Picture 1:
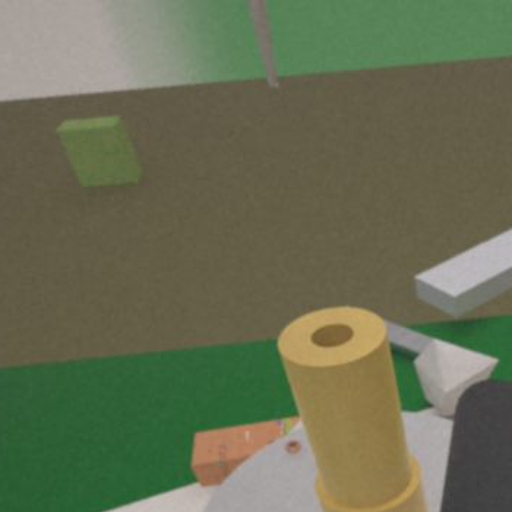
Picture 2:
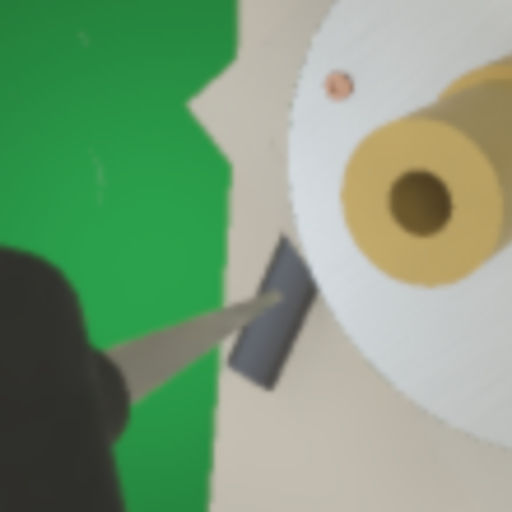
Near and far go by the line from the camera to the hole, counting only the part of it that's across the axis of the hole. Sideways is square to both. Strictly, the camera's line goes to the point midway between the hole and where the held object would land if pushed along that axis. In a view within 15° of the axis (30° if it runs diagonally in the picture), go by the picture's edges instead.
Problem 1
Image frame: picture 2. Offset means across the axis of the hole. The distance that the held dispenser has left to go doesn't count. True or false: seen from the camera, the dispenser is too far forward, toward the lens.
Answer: False

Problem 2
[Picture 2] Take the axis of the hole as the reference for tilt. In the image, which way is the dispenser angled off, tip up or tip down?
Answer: Tip down
